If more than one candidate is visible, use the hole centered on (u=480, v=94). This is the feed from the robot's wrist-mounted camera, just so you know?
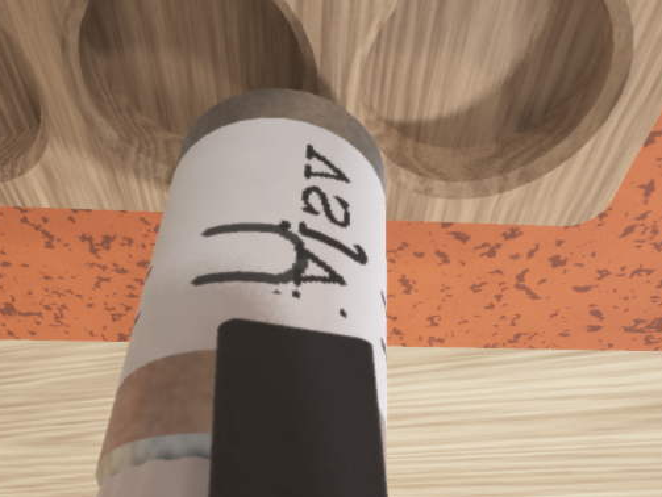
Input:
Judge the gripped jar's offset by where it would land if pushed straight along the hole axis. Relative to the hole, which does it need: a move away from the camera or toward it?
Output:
toward
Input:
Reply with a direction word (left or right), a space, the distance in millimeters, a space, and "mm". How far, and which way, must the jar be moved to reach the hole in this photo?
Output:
right 29.9 mm
